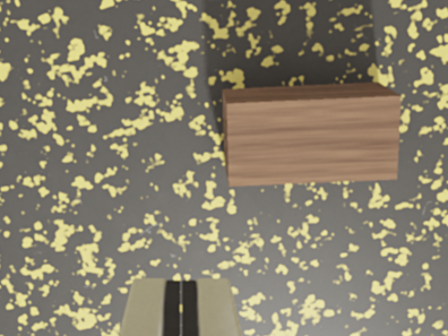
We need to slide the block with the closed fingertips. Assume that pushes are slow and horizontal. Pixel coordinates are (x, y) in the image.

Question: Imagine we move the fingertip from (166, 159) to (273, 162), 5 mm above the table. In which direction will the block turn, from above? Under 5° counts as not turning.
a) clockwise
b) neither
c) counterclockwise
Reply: c

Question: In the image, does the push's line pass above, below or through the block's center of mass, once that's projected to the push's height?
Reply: Below it

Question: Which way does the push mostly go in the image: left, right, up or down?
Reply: right
